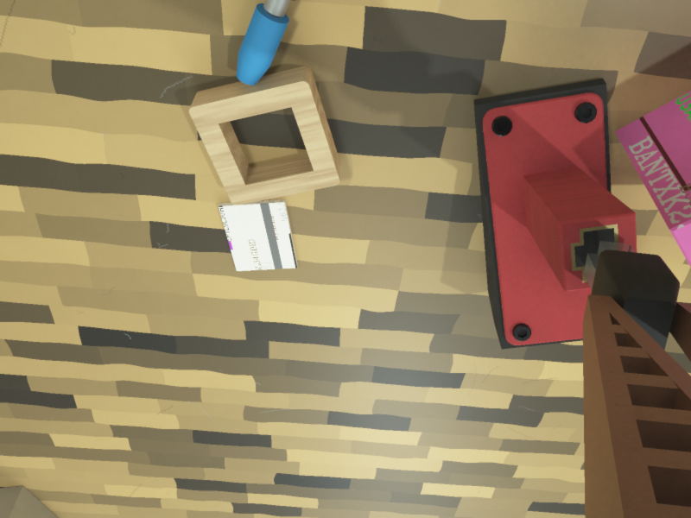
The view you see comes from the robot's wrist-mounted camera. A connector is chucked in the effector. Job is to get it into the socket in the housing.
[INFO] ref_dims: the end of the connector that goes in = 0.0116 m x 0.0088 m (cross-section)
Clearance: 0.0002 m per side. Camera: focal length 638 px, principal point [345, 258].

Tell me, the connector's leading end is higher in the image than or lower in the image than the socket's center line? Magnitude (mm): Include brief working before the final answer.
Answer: Tip at [609, 265], socket at [599, 253]
Gap along the axis ≈ 0.7 mm
Pushed straight in, it lands at [608, 264]
Its miss has a component of 10.0 px toward the bottom of the picture
Scale that way ≈ 4.02 px/mm
Offset = 10.0 / 4.02 = 2.5 mm
=> lower, 2.5 mm
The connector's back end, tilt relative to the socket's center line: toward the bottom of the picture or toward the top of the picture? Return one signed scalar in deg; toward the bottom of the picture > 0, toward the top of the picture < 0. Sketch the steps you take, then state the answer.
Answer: Tip at [609, 265]
30 mm back along its center line: [638, 319]
If it were straight, that would be at [654, 317]
The difference has a component of 3.4 px toward the bottom of the picture
At about 4.8 px/mm, that's 3.4 / 4.8 = 0.7 mm
Its back end leans asin(0.7 / 30) = 1° that way, so its tip points toward the top of the picture
=> +1
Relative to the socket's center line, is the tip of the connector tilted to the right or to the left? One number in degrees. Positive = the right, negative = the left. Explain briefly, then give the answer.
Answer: Tip at [609, 265]
30 mm back along its center line: [638, 319]
If it were straight, that would be at [654, 317]
The difference has a component of 15.0 px to the left
At about 5.39 px/mm, that's 15.0 / 5.39 = 2.8 mm
Its back end leans asin(2.8 / 30) = 5° that way, so its tip points to the right
=> +5
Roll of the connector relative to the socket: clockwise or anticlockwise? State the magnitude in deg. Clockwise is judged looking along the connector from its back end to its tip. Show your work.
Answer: Across its tip, its midline runs from [590, 262] to [629, 267]
Matched to the socket, that would run from [590, 266] to [629, 263]
So it's rolled about 13° clockwise
=> clockwise, 13°
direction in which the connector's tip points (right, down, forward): [0.19, -0.35, 0.92]
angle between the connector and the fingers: 5°
